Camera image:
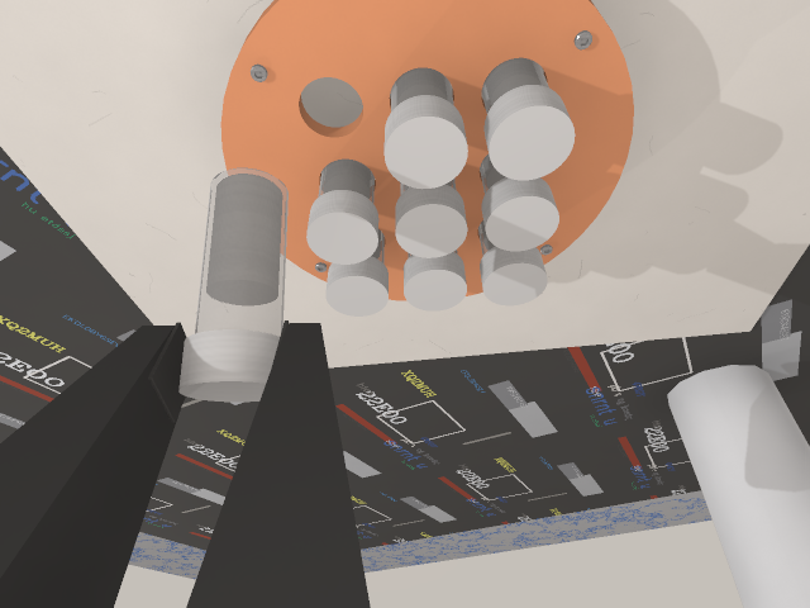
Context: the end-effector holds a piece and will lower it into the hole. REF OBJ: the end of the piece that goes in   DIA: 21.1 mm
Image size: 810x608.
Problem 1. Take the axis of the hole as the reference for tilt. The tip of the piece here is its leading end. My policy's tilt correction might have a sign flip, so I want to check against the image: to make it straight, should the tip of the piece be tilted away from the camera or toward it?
The tip should be tilted away from the camera.
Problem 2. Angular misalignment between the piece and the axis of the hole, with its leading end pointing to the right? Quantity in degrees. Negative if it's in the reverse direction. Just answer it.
-8
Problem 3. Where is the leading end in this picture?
[250, 188]
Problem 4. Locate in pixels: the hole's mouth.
[331, 108]
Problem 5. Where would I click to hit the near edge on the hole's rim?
[339, 79]
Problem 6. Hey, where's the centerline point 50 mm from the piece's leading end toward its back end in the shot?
[238, 359]
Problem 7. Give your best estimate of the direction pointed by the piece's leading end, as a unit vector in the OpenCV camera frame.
[-0.05, -0.93, 0.36]
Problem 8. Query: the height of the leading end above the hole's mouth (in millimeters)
46.9 mm
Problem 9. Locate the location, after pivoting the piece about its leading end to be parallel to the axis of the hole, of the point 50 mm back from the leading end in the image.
[210, 329]
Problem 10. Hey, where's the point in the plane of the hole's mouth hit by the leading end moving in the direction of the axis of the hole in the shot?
[274, 103]
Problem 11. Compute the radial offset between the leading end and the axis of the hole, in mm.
19.3 mm
